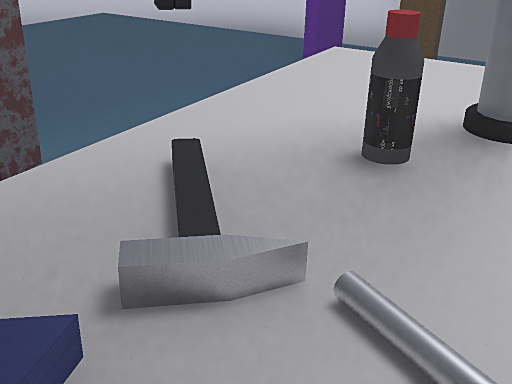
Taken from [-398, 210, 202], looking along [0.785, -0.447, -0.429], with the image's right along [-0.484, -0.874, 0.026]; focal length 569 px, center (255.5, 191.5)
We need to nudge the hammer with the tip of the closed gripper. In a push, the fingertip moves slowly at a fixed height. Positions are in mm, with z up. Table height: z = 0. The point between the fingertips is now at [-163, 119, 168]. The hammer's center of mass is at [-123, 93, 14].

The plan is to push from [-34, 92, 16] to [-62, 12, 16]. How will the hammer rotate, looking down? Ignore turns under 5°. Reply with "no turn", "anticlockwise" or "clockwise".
clockwise
